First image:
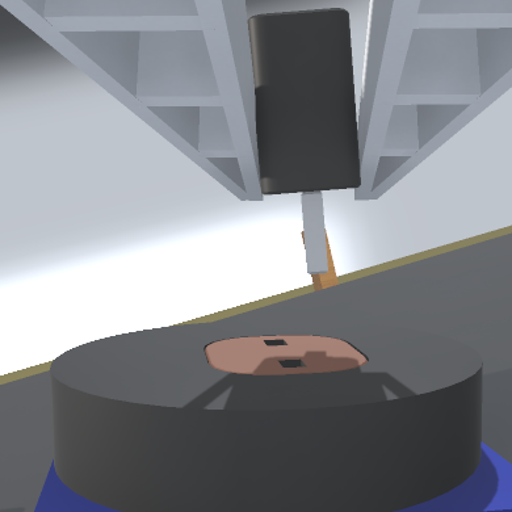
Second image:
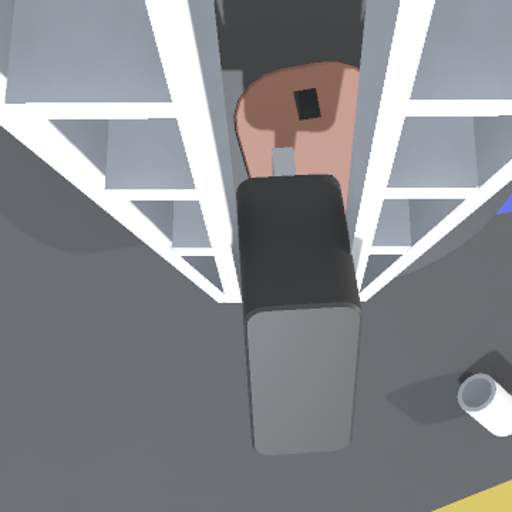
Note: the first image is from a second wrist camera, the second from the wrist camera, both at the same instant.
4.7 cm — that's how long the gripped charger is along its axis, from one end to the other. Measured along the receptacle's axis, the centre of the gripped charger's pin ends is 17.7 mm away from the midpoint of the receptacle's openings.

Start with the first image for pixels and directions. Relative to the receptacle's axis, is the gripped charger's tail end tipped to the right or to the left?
left

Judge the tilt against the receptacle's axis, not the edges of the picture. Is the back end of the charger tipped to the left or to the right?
left

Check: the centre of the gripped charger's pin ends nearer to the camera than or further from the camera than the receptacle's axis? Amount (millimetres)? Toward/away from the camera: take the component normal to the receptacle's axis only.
further, 0.3 mm

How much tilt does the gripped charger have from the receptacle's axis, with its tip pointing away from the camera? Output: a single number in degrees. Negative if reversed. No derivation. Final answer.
0

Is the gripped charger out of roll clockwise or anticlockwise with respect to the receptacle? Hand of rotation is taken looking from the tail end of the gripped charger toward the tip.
clockwise

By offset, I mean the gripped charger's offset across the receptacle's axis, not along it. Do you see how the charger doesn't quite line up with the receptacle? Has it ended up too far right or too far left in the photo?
It's ended up too far right.

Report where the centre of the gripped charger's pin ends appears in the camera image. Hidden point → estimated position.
[316, 267]

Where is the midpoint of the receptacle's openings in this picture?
[283, 352]

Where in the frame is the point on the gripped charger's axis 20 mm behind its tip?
[309, 169]

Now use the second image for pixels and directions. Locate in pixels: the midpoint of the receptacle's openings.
[316, 148]

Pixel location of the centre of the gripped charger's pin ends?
[283, 204]

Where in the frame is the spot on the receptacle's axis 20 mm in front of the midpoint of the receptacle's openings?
[318, 210]

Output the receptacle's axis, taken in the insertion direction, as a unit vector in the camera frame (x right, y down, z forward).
[0.00, -0.78, 0.62]

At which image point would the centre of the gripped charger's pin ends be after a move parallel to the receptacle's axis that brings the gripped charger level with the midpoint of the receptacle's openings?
[283, 150]

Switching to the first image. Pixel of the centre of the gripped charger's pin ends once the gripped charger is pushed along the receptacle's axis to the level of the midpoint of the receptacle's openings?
[317, 351]
